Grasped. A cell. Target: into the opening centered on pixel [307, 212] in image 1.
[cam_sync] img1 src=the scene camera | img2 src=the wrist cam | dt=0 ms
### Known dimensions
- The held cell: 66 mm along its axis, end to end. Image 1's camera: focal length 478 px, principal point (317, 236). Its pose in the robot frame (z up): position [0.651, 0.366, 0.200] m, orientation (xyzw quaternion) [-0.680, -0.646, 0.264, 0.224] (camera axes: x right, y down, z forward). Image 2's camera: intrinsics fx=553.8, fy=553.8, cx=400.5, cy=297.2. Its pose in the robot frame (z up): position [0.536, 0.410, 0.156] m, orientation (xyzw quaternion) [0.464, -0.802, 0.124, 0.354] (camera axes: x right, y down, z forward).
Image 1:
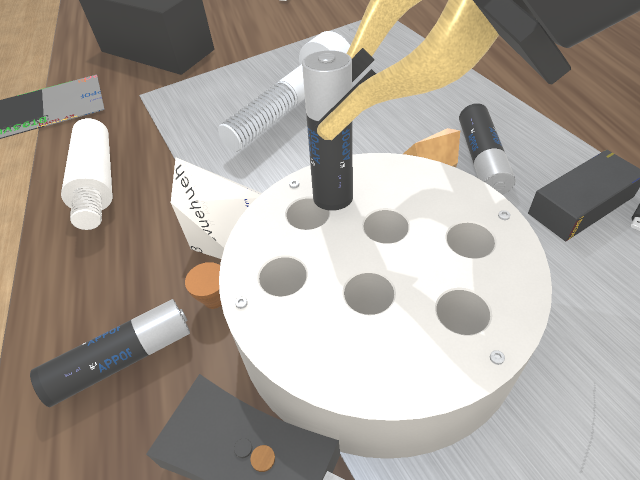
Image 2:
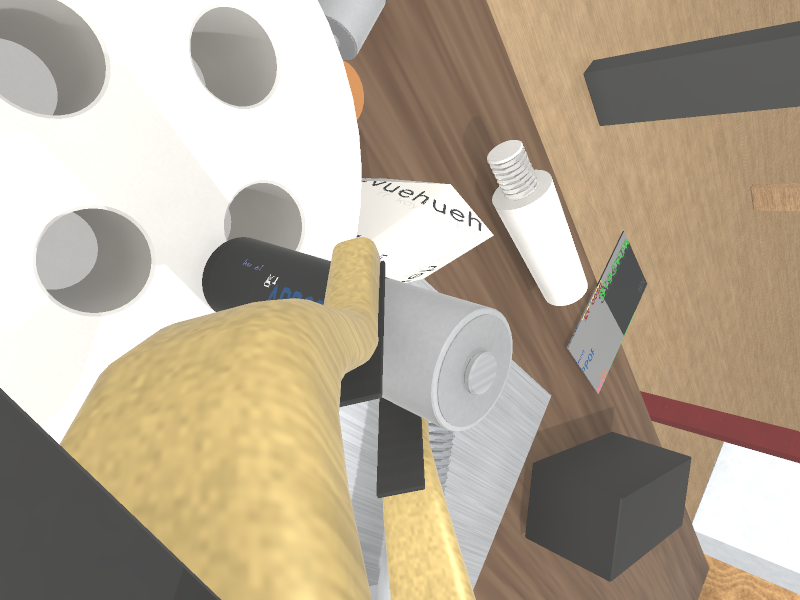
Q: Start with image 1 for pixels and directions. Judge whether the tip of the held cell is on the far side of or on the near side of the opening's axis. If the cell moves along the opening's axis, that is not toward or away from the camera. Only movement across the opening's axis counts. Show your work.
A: Image 1: tip at (333, 198), opening at (307, 212)
Image 2: tip at (240, 278), opening at (267, 226)
Let g be the gap along the axis, d the offset away from image 1's camera, and s the offset to the right in image 1
s ≈ 12.1 mm
In image 1 it looks 5.1 mm out along the axis: 0.69 g + 0.72 d - 0.03 s = 5.1
In image 2 it looks 11.6 mm across the axis (down is positive): 0.83 d + 0.55 s = 11.6
Solving: g = 1.7 mm, d = 6.0 mm
So: Far side

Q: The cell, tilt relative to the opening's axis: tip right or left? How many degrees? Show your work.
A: Tip at (333, 198)
50 mm back along its center line: (328, 97)
If it were straight, that would be at (327, 105)
The difference has a component of 2.2 px right
At about 2.61 px/mm, that's 2.2 / 2.61 = 0.8 mm
Its rear end leans asin(0.8 / 50) = 1° that way, so its tip points left
So: Left, 1 degree

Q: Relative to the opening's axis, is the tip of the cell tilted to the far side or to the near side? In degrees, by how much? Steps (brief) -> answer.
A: Tip at (333, 198)
50 mm back along its center line: (328, 97)
If it were straight, that would be at (327, 105)
The difference has a component of 8.0 px to the far side
At about 1.51 px/mm, that's 8.0 / 1.51 = 5.3 mm
Its rear end leans asin(5.3 / 50) = 6° that way, so its tip points to the near side
So: Near side, 6 degrees

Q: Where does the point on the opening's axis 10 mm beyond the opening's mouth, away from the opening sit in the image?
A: (305, 197)

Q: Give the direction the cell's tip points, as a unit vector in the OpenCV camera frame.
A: [0.06, 0.72, 0.69]

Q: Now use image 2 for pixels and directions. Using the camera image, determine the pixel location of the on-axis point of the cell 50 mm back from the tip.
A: (401, 341)

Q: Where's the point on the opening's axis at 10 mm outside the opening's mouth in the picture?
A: (290, 228)

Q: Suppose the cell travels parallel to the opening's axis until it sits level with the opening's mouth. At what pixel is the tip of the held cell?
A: (237, 277)

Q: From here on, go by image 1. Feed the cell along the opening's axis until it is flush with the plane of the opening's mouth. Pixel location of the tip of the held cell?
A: (333, 200)
